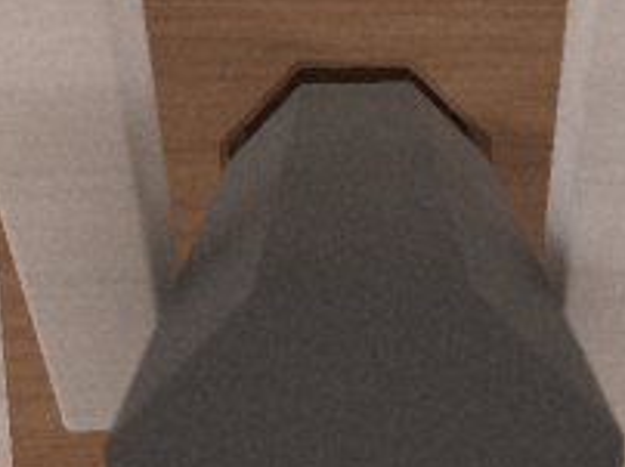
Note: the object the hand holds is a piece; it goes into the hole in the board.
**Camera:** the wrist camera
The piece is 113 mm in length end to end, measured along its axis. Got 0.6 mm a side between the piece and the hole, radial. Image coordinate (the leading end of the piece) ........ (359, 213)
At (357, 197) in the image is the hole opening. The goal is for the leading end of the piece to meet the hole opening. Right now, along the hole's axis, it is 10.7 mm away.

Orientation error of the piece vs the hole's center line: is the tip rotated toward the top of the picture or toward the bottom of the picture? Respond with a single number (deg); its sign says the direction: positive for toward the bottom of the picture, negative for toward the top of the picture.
0
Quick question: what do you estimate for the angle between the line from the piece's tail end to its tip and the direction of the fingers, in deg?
54 degrees
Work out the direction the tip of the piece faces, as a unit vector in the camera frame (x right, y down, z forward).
[-0.03, -0.30, 0.95]
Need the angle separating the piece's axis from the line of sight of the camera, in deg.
10 degrees
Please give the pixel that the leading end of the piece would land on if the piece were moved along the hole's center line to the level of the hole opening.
(358, 198)
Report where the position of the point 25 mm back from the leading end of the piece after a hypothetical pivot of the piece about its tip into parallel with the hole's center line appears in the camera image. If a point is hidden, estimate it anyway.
(359, 253)
